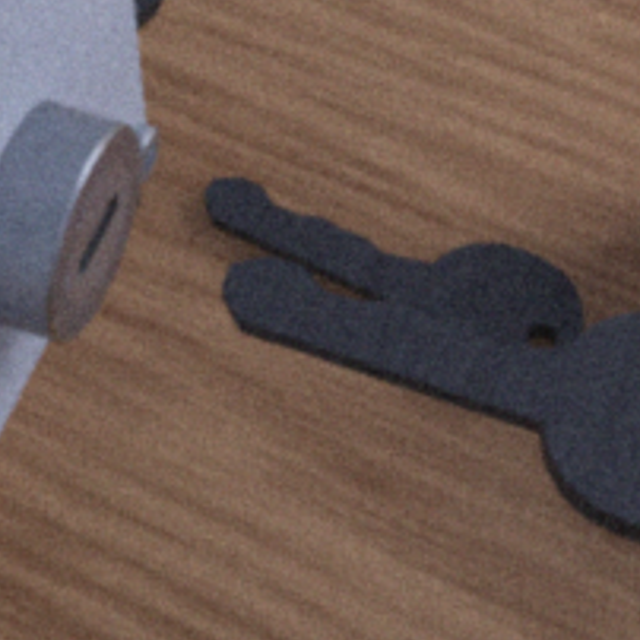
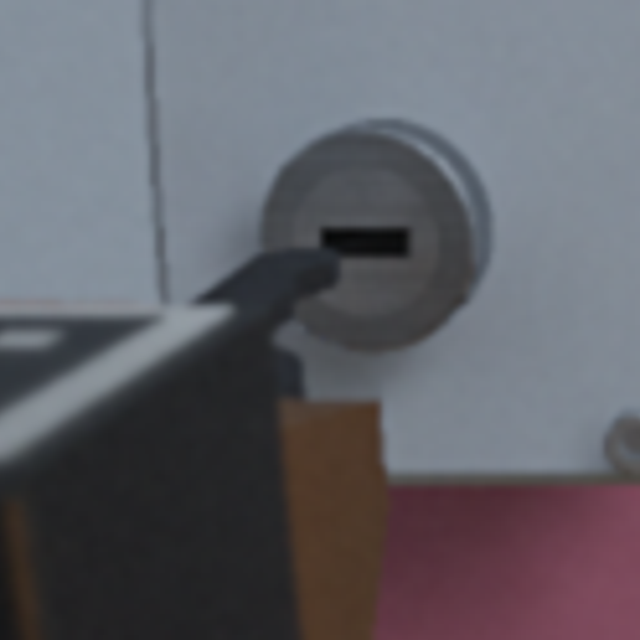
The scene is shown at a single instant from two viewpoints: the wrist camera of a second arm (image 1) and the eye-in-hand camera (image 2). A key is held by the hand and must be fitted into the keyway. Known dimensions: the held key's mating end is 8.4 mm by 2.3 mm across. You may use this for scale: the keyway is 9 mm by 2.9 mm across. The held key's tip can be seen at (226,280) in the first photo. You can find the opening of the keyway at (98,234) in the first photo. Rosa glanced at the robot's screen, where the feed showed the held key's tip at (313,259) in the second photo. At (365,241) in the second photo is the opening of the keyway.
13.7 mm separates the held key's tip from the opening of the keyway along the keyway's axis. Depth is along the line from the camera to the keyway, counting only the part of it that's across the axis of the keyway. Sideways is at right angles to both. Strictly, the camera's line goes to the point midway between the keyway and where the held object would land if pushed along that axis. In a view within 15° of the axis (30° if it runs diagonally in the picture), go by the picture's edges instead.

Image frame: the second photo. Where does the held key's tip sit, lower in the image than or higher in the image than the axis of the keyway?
higher

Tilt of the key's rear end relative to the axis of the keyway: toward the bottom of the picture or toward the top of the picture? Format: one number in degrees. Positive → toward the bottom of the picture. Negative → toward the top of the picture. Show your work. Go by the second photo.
Tip at (313,259)
10 mm back along its center line: (280,286)
If it were straight, that would be at (279,280)
The difference has a component of 5.0 px toward the bottom of the picture
At about 12.27 px/mm, that's 5.0 / 12.27 = 0.4 mm
Its rear end leans asin(0.4 / 10) = 2° that way, so its tip points toward the top of the picture
Answer: +2
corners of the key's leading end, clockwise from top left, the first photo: (231,262), (231,276), (221,297), (221,284)
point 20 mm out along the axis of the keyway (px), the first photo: (293,294)
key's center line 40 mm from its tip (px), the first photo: (635,418)
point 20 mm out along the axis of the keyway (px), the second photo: (305,281)
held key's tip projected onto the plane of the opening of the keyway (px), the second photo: (353,234)
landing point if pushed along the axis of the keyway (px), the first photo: (93,238)
